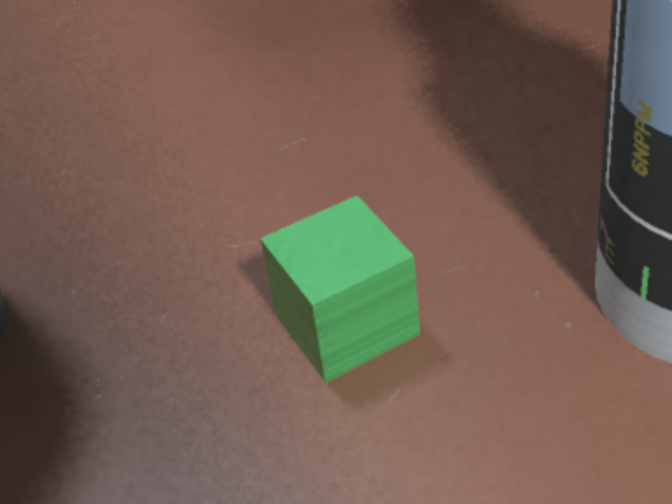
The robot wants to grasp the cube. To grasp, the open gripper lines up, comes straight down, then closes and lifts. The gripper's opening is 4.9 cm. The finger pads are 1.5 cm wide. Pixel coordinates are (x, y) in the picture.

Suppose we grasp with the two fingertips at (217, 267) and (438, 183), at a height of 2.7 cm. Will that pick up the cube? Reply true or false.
false
